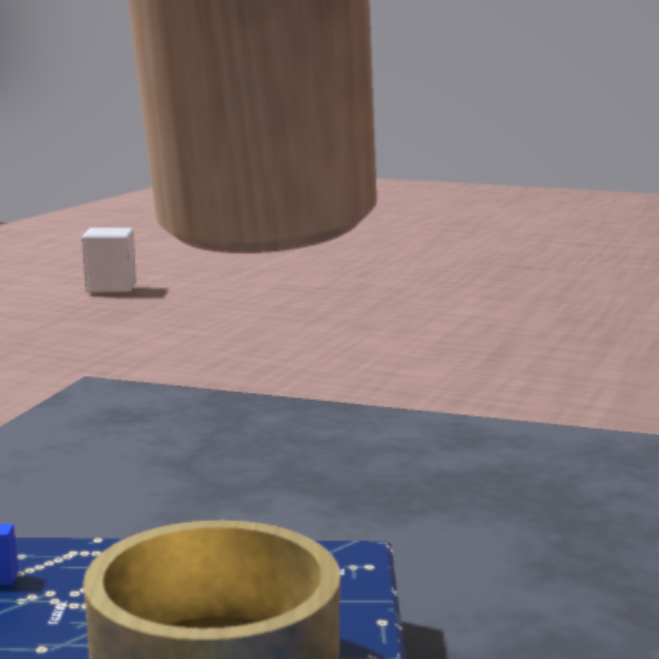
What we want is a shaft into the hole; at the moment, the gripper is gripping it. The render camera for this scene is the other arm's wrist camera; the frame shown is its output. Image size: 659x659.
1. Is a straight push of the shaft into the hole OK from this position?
Not yet. Swing the shaft's upper end 4° to the right and 7° away from the viewer, pivoting on its bottom. Move the shaft 7.7 mm to the left and 7.7 mm toward the viewer. Then push it straight in.
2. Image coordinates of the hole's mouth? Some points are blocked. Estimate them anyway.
(212,573)
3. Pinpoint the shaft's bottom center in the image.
(267,223)
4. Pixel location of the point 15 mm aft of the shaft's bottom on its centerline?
(257,95)
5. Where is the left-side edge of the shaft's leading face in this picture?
(175,231)
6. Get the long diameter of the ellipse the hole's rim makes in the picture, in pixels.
218
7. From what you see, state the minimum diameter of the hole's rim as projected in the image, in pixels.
101
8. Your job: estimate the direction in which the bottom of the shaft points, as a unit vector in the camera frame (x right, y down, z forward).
[0.08, 0.88, 0.47]
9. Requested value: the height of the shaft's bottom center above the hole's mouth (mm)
42.9
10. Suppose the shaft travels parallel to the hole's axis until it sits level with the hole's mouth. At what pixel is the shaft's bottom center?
(271,545)
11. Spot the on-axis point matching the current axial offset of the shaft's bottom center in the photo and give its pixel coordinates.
(201,235)
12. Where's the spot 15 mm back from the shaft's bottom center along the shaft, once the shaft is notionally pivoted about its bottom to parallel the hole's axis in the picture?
(266,92)
